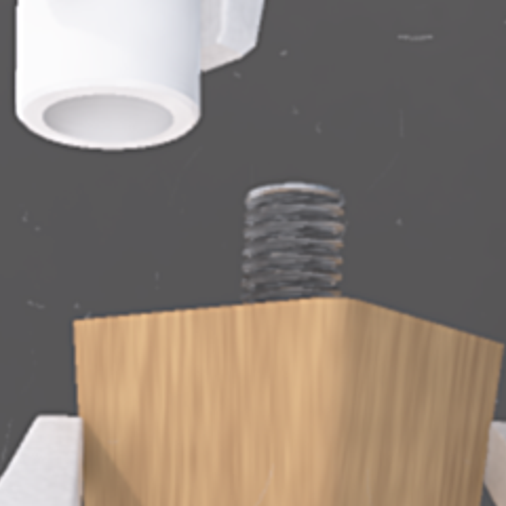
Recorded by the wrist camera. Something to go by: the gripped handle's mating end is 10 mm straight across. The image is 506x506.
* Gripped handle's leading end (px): [295, 196]
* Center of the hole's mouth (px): [108, 119]
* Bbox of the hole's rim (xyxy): [41, 94, 174, 142]
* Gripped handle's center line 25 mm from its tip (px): [283, 450]
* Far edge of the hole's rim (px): [115, 142]
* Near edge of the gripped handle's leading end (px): [299, 181]
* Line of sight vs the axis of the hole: 70 deg
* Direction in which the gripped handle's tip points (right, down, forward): [0.05, -1.00, 0.04]
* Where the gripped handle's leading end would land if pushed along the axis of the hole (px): [295, 183]
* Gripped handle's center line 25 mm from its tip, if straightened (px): [293, 450]
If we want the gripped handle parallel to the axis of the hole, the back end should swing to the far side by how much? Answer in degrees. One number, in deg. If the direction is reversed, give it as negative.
+1
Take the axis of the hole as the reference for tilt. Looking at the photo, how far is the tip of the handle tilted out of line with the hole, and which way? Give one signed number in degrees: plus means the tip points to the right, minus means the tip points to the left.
2°
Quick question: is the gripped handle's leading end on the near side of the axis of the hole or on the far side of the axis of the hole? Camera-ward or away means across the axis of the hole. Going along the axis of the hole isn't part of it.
Far side
